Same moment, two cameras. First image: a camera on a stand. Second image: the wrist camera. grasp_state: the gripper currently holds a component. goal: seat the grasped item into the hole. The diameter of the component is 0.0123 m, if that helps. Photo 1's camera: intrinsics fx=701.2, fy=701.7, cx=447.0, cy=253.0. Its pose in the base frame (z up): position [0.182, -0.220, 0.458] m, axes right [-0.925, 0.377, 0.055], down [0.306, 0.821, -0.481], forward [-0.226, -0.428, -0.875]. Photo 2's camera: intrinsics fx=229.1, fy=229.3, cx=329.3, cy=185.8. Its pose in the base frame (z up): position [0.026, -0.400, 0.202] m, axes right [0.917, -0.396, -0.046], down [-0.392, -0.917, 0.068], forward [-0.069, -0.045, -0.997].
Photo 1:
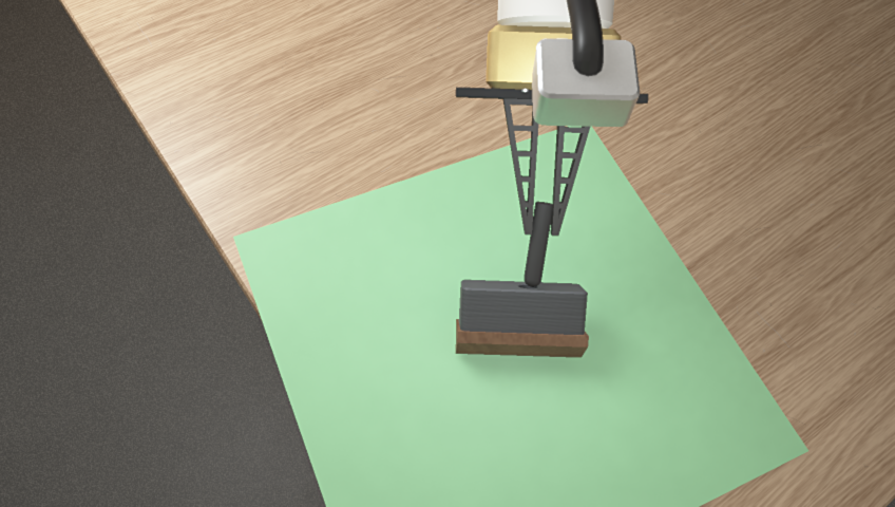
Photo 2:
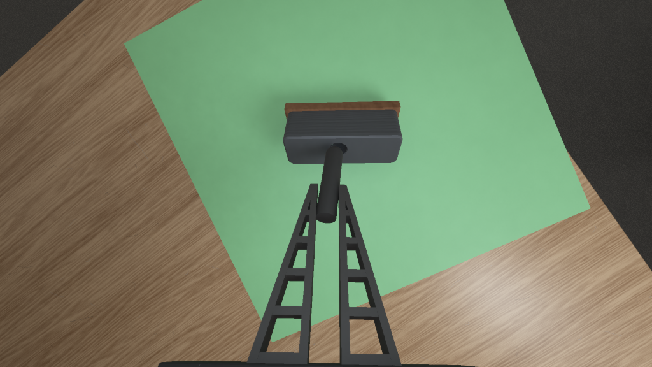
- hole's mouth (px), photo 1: (527, 286)
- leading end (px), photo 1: (531, 286)
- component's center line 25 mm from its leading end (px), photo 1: (537, 250)
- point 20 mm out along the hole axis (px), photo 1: (529, 257)
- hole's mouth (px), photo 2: (338, 149)
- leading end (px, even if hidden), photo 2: (334, 148)
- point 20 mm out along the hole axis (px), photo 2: (338, 170)
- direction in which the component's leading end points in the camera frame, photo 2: [0.11, -0.79, 0.60]
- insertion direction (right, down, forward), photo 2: [0.02, -0.82, 0.57]
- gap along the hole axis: 0.3 mm
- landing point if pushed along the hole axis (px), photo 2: (335, 148)
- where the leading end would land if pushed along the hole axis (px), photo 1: (531, 287)
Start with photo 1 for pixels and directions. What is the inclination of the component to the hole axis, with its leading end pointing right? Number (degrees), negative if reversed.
-5
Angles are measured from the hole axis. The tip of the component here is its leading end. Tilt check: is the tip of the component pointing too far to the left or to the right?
left
